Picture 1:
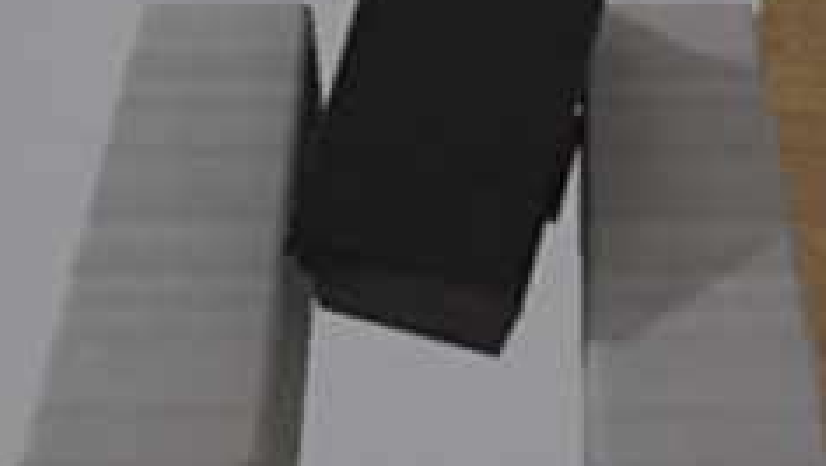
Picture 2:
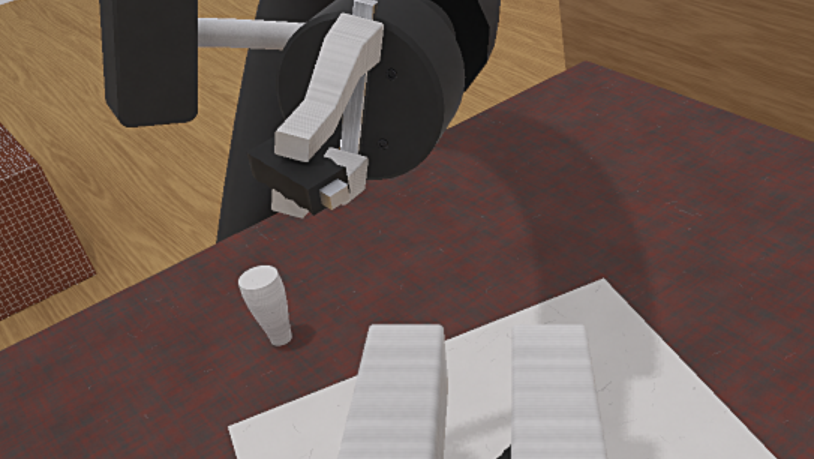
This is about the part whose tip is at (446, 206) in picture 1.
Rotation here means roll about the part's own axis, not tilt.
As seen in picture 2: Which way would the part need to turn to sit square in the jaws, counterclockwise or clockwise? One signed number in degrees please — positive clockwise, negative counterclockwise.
15
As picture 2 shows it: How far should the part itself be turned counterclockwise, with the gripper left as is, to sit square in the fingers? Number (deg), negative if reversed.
-15
